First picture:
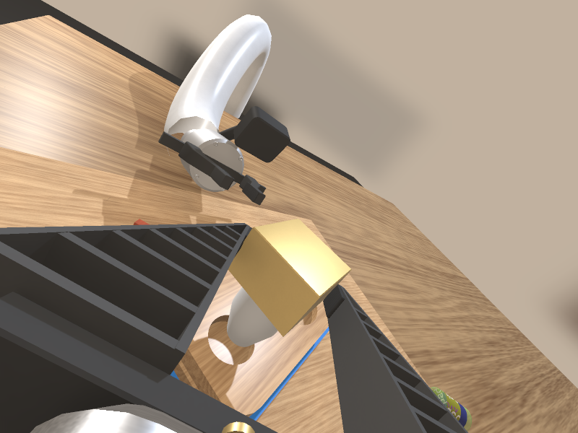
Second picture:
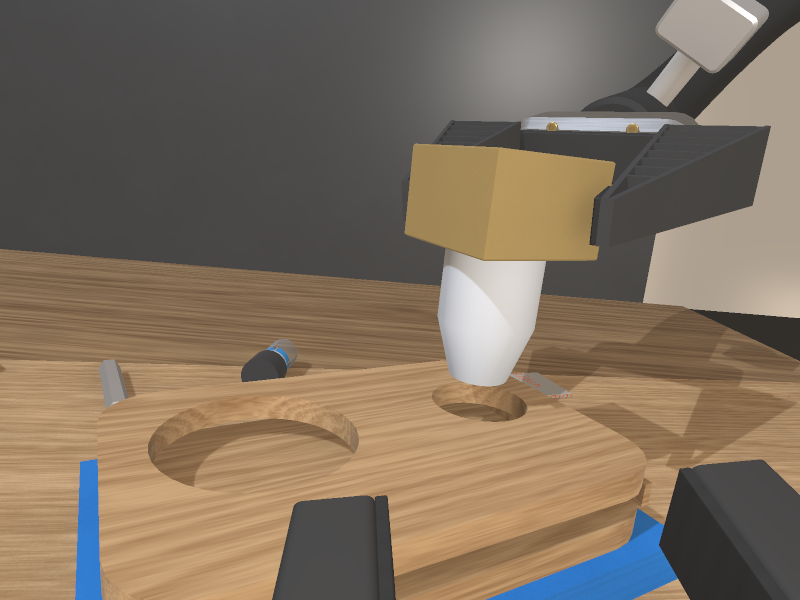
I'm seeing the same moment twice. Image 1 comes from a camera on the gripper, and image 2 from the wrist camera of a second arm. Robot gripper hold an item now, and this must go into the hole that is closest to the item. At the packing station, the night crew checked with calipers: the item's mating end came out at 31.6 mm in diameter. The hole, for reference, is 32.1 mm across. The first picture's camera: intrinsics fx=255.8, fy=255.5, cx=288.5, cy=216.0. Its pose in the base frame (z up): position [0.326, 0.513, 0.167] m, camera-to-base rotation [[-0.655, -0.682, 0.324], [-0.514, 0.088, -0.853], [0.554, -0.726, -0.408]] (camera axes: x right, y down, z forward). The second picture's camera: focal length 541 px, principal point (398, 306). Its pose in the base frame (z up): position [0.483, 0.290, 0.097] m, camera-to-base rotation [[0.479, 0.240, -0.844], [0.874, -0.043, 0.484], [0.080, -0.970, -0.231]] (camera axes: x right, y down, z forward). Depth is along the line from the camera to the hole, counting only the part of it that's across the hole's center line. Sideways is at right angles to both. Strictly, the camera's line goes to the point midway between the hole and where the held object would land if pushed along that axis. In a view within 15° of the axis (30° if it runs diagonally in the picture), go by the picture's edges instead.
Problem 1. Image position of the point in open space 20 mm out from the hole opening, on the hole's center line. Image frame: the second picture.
(486, 344)
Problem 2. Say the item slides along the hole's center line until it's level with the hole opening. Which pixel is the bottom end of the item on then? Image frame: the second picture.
(474, 399)
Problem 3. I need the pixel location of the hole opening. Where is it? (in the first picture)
(232, 338)
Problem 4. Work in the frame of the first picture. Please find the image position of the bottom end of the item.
(241, 331)
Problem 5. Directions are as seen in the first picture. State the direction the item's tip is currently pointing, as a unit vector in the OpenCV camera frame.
[-0.53, 0.75, 0.40]
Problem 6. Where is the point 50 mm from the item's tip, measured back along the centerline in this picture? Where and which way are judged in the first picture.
(284, 278)
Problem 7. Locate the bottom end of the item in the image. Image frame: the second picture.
(477, 374)
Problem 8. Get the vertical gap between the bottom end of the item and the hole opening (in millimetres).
9 mm
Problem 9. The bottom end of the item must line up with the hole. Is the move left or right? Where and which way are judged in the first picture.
left
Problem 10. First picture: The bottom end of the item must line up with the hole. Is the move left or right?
left
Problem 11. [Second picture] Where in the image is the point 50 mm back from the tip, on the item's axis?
(499, 225)
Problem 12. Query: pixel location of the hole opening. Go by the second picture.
(479, 400)
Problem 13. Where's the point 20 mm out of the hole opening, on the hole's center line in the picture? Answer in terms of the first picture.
(248, 320)
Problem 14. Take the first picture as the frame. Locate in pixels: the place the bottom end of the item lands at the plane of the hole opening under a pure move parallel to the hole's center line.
(234, 339)
